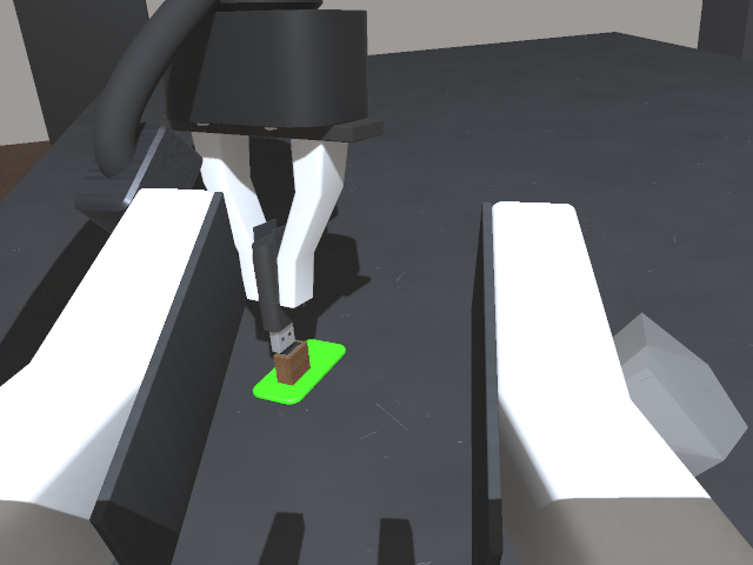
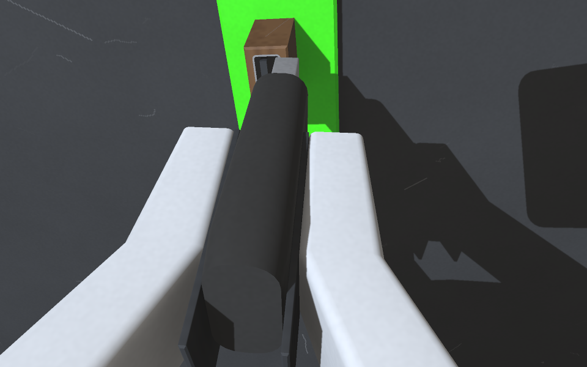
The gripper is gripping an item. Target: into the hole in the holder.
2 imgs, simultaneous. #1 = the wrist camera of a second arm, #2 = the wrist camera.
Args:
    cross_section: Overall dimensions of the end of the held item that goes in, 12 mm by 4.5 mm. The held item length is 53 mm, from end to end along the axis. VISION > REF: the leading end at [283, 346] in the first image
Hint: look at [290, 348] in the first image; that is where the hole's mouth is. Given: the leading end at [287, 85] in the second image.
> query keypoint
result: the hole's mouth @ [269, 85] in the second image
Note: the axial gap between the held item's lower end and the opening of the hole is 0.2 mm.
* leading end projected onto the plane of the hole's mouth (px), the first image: [284, 346]
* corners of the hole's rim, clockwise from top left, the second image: [253, 56], [278, 55], [284, 112], [261, 112]
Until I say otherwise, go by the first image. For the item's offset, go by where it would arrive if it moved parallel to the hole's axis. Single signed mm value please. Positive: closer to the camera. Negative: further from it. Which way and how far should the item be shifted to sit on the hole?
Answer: 2.1
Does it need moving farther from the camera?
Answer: No.
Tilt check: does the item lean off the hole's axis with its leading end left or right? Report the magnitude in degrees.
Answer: 0 deg
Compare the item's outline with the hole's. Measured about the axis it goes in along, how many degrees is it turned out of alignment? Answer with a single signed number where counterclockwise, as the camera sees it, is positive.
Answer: -4 degrees
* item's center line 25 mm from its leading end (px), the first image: [276, 297]
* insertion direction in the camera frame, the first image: [0.07, 0.90, 0.42]
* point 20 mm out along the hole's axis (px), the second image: [254, 143]
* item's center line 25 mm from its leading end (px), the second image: [273, 161]
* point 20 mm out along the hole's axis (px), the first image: [285, 309]
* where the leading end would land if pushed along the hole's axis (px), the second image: [287, 85]
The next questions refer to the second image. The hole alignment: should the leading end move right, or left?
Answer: left
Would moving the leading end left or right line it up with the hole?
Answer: left
